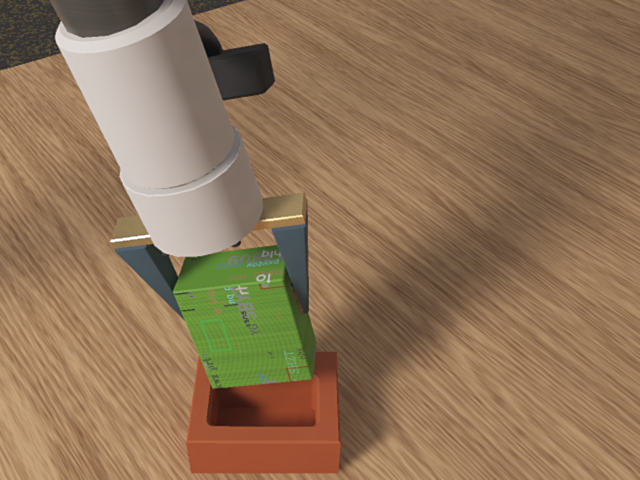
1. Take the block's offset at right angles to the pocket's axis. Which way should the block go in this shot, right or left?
It should go left.

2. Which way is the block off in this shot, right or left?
It's off to the right.

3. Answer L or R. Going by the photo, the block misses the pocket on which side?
R

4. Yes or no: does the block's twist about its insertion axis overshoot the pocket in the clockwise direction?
Yes

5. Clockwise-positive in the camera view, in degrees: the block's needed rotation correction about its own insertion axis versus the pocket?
-4°

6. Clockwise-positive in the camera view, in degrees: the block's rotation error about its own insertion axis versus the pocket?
4°

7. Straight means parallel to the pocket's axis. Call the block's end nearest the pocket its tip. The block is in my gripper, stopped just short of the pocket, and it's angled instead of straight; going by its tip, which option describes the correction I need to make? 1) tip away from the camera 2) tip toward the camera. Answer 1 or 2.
1

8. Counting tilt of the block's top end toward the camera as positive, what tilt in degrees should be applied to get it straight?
7°

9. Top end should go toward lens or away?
toward

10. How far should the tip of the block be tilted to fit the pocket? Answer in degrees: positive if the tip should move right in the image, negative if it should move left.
-12°

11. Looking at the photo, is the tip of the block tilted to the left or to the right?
To the right.

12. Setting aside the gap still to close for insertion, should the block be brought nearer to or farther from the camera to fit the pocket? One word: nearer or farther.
nearer

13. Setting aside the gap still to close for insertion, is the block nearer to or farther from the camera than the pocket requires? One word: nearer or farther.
farther
